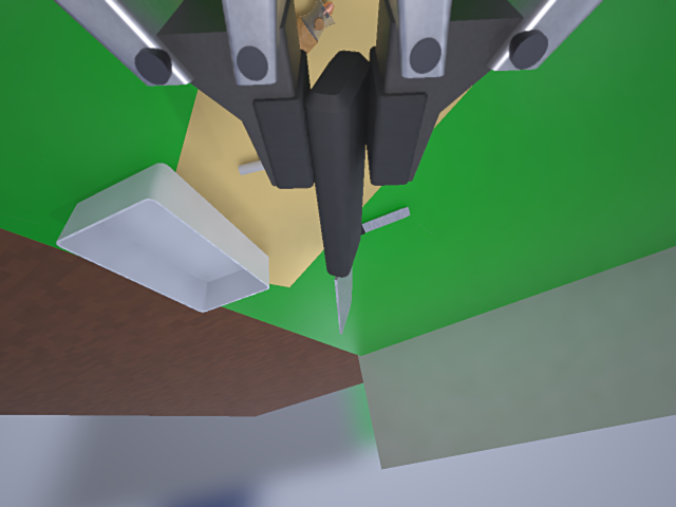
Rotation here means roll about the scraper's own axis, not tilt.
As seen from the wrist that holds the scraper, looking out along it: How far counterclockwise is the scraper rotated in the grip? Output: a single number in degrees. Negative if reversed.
-18
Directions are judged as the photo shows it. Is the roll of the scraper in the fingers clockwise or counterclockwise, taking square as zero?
Clockwise
